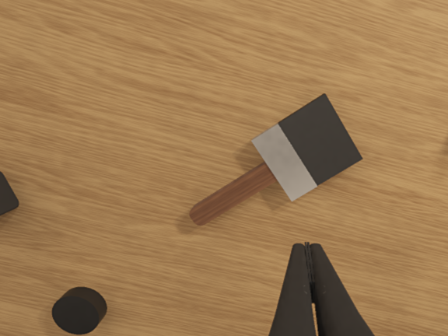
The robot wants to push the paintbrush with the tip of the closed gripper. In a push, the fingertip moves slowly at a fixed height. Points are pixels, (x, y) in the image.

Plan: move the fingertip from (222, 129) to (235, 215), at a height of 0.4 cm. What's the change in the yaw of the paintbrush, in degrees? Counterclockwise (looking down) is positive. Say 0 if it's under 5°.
21
